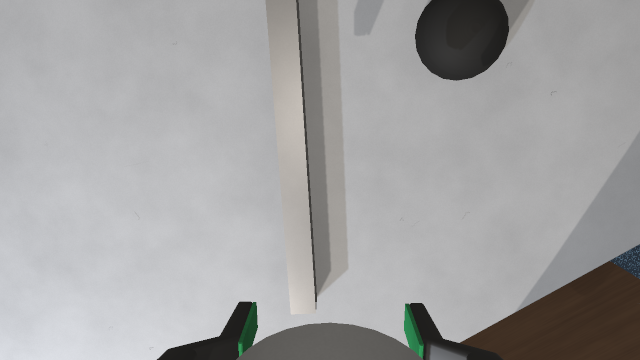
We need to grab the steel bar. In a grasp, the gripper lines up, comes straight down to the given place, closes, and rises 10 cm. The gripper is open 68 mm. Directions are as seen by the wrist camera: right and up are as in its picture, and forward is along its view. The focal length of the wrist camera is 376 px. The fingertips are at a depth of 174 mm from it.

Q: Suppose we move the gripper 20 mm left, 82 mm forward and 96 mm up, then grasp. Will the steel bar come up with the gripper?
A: Yes.

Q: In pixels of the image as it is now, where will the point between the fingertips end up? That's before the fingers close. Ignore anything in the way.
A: [297, 130]

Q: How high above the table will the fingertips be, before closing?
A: 9 mm
